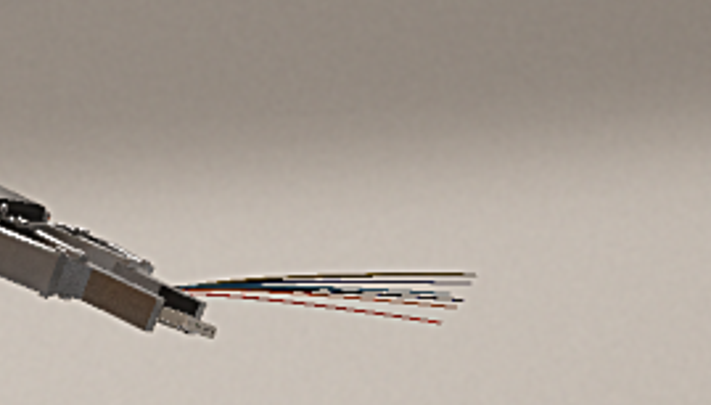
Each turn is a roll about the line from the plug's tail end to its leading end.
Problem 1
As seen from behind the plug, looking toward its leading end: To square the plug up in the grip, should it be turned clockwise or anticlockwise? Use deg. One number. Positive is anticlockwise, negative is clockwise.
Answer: -9
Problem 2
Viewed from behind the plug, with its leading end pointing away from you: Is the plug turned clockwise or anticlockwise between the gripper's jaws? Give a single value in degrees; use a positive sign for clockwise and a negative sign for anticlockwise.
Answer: -9
